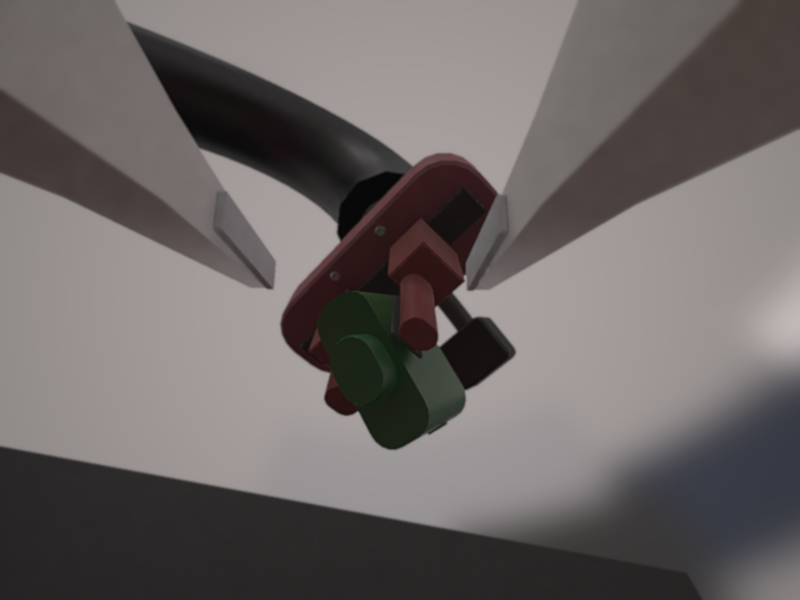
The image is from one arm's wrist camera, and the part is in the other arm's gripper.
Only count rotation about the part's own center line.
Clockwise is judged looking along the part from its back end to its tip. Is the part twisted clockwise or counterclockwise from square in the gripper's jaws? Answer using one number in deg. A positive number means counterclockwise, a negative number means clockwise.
6
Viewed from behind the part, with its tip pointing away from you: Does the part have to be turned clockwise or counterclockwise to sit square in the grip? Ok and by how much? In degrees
clockwise, 6°
